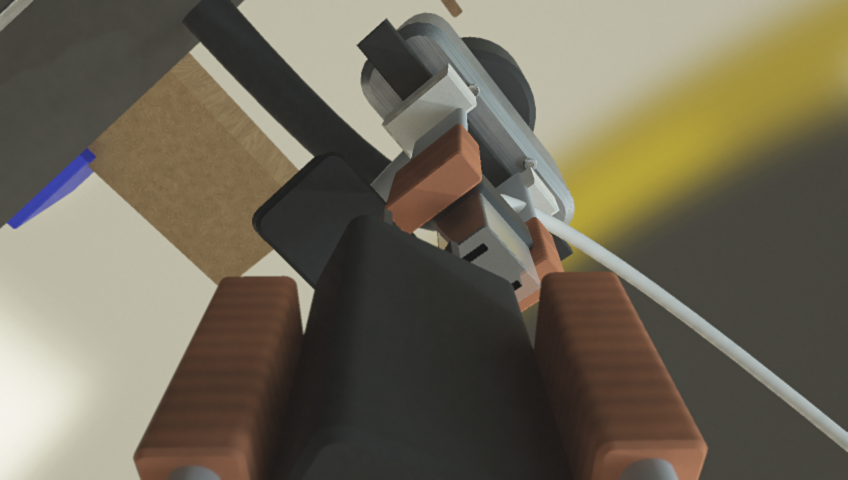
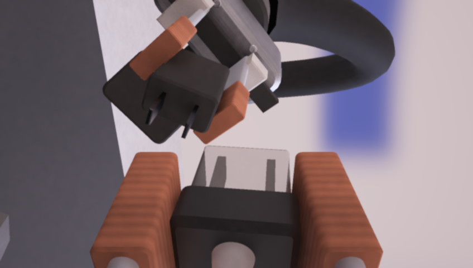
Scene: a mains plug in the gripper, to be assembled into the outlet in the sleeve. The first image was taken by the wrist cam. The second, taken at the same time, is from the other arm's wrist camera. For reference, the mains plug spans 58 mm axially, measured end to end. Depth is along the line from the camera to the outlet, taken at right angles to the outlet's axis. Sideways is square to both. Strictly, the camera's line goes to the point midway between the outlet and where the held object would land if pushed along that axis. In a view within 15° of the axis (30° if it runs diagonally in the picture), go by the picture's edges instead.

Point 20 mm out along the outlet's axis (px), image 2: (251, 131)
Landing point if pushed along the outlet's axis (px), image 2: (142, 164)
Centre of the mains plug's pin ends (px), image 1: (413, 239)
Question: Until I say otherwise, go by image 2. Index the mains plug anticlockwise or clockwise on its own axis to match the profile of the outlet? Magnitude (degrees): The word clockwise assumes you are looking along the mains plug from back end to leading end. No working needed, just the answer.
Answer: Clockwise, 21°
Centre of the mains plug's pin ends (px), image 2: (167, 124)
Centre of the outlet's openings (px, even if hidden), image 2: (246, 168)
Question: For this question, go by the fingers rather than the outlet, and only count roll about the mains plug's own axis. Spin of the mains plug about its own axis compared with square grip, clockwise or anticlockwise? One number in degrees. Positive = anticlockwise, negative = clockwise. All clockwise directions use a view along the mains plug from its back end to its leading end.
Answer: -29
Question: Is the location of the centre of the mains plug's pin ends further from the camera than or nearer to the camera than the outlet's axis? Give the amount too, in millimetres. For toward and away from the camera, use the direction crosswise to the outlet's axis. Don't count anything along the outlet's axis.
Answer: Further, 10.6 mm
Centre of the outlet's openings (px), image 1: (490, 273)
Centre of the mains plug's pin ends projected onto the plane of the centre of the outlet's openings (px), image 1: (412, 183)
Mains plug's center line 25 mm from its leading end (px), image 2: (184, 96)
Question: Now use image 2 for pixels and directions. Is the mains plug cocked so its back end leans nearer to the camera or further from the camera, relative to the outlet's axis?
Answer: Further
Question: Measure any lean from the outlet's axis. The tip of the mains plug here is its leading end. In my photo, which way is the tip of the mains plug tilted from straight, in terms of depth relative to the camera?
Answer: Toward the camera
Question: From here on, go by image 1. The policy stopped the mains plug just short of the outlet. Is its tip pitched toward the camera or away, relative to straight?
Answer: Its tip is pitched away from the camera.
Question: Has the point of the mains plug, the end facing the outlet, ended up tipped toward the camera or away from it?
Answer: Away from it
